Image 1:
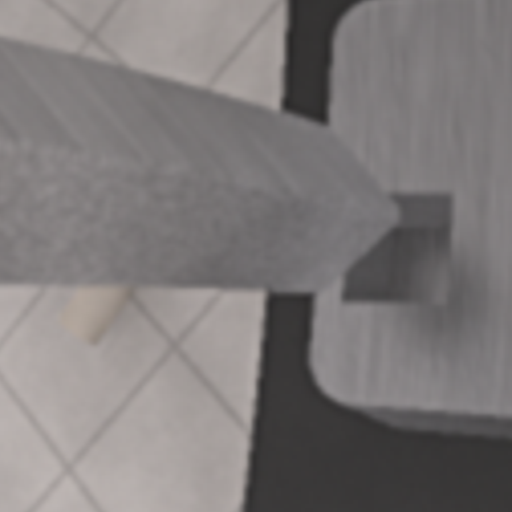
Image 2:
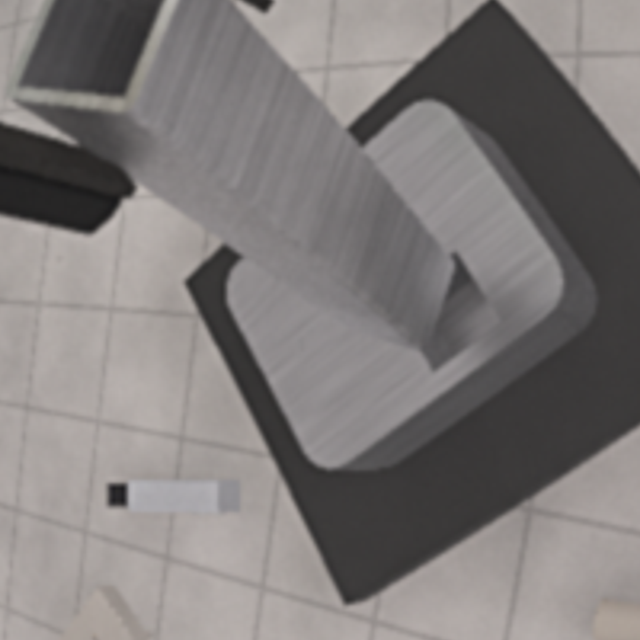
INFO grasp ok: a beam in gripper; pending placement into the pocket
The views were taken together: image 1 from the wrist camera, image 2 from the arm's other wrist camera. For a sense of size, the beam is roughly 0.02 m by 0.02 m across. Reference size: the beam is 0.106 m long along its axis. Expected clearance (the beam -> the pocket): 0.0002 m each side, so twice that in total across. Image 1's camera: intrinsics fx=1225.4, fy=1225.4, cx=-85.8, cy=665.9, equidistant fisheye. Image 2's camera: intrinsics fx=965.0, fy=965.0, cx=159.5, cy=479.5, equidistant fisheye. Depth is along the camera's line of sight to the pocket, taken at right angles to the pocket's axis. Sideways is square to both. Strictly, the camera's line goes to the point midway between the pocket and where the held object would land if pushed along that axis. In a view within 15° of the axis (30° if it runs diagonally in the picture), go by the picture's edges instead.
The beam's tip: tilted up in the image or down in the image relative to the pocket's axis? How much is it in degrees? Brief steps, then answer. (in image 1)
Tip at [322, 209]
50 mm back along its center line: [150, 180]
If it were straight, that would be at [145, 93]
The difference has a component of 82.2 px down in the image
At about 7.13 px/mm, that's 82.2 / 7.13 = 11.5 mm
Its tail end leans asin(11.5 / 50) = 13° that way, so its tip points up in the image
Answer: up, 13°

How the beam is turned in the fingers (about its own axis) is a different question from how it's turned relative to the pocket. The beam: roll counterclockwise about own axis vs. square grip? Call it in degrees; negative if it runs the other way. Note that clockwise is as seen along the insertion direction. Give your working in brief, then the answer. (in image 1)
Across its tip, its midline runs from [280, 250] to [364, 167]
Square in the fingers, that would run from [267, 221] to [379, 197]
So it's rolled about 30° counterclockwise
Answer: 30

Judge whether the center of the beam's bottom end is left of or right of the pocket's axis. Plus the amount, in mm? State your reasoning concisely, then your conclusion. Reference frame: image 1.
Tip at [322, 209], pocket at [397, 247]
Gap along the axis ≈ 27.4 mm
Pushed straight in, it lands at [389, 257]
Its miss has a component of 9.3 px left
Scale that way ≈ 5.22 px/mm
Offset = 9.3 / 5.22 = 1.8 mm
Answer: left, 1.8 mm
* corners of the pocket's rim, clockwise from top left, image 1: [349, 194], [454, 192], [446, 304], [341, 302]
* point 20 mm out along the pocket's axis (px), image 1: [350, 212]
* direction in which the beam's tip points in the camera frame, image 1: [0.69, -0.23, 0.68]
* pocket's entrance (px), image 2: [445, 311]
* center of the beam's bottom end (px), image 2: [397, 294]
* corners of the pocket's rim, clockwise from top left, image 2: [391, 302], [455, 250], [501, 321], [433, 372]
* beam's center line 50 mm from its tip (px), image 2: [299, 202]
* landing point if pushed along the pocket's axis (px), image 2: [454, 311]
